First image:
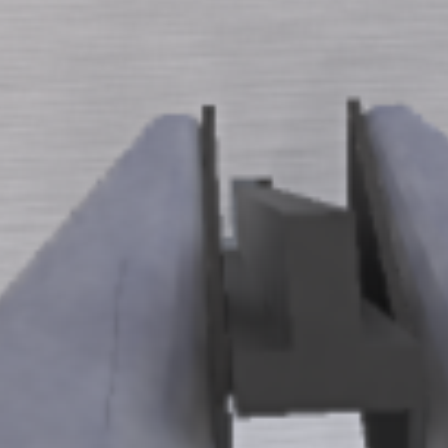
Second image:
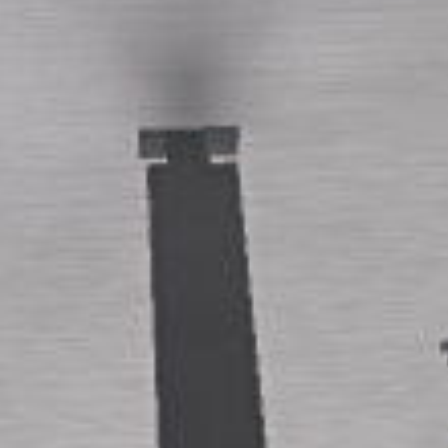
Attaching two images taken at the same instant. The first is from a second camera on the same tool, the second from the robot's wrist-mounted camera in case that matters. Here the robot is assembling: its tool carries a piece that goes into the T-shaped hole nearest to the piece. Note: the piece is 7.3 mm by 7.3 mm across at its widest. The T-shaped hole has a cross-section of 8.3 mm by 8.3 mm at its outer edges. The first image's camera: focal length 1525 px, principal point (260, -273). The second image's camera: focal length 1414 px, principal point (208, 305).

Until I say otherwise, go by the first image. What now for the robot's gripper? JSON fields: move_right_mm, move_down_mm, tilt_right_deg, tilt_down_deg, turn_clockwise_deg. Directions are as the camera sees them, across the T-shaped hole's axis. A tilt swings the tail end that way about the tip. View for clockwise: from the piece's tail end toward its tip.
{"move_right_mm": 0.1, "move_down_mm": -0.2, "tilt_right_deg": 0, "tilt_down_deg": 0, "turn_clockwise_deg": 0}
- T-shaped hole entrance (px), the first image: (252, 226)
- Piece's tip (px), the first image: (253, 230)
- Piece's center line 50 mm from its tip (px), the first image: (287, 268)
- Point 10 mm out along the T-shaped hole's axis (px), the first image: (257, 231)
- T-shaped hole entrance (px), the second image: (188, 164)
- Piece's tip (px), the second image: (192, 195)
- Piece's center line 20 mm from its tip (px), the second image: (205, 391)
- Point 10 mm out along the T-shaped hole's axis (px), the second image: (194, 253)
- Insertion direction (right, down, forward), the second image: [-0.06, -0.76, 0.64]
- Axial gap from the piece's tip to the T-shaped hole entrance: 3.7 mm
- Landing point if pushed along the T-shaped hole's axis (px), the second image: (189, 162)
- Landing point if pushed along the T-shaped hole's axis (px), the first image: (251, 229)

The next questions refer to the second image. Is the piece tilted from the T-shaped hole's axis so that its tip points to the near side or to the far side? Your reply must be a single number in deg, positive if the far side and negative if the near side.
0

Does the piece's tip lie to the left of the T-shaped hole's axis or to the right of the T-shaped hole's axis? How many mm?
Right, 0.1 mm
